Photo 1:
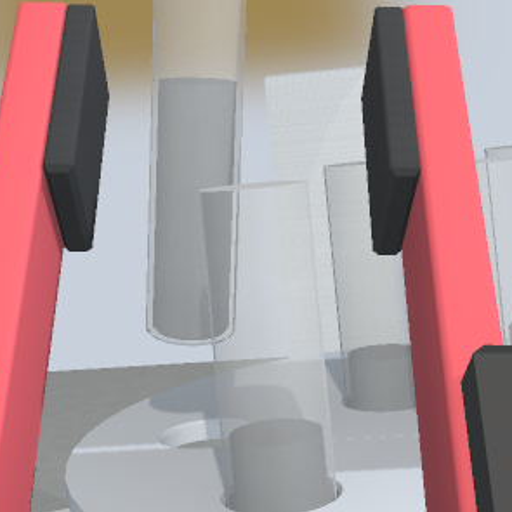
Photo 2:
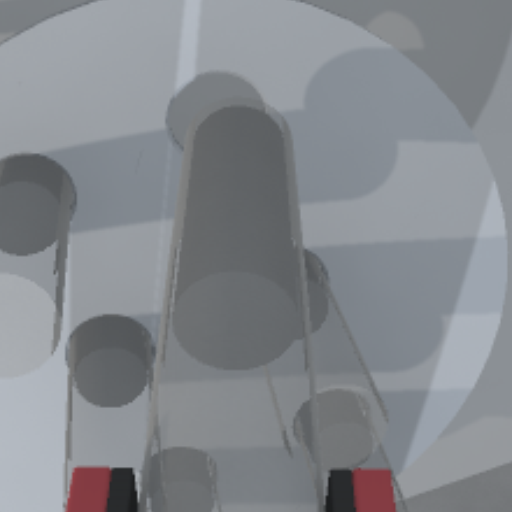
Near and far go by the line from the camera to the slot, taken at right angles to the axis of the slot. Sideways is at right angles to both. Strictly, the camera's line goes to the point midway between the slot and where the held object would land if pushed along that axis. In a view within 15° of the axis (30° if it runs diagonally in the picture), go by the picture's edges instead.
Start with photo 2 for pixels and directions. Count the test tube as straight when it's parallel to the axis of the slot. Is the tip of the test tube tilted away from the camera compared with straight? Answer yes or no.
no

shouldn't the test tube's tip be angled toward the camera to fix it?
no

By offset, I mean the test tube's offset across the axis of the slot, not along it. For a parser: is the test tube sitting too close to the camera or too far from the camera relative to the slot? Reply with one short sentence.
It is too close to the camera.

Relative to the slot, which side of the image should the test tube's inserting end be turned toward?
Left

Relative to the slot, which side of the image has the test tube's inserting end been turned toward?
Right

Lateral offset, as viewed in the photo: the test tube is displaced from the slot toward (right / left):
Right
